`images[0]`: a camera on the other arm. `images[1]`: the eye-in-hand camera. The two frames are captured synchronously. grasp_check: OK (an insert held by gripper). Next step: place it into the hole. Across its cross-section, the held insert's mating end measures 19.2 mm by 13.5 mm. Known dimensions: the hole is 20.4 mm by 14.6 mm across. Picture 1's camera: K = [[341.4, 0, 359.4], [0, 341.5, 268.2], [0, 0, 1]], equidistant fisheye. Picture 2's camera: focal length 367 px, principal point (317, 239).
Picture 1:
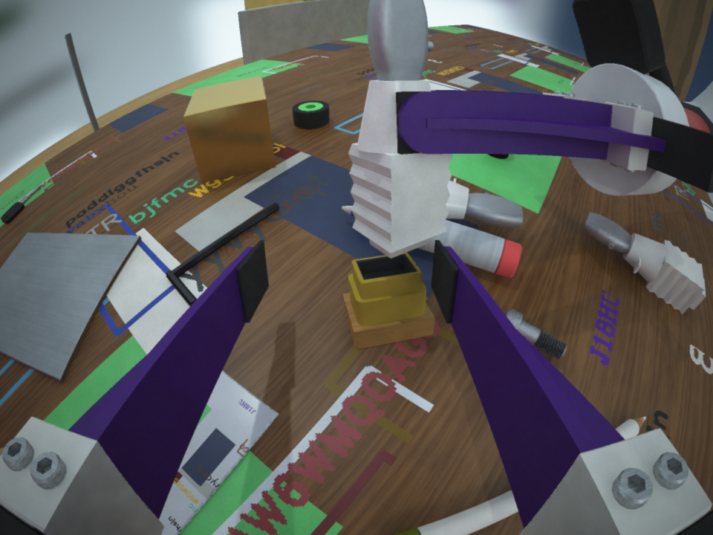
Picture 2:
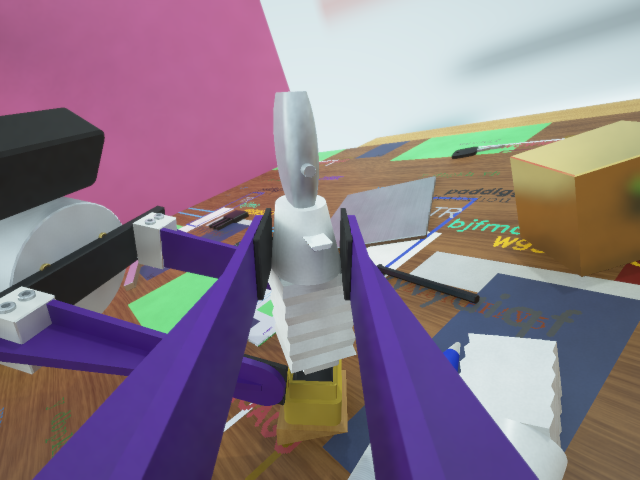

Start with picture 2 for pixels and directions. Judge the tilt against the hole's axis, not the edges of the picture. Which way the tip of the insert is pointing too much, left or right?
It points too much to the right.
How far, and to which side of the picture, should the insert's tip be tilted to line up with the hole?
4° to the left
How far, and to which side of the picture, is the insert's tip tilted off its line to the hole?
4° to the right
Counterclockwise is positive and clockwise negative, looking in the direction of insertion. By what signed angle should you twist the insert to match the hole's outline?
-21°
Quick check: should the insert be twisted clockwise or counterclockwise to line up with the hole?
clockwise
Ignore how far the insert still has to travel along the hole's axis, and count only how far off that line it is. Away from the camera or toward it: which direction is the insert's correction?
Away from the camera.
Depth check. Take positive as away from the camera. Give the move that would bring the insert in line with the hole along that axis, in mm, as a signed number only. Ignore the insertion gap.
+5.8
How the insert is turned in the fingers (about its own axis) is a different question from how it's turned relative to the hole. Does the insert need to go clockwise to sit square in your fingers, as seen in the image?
Yes
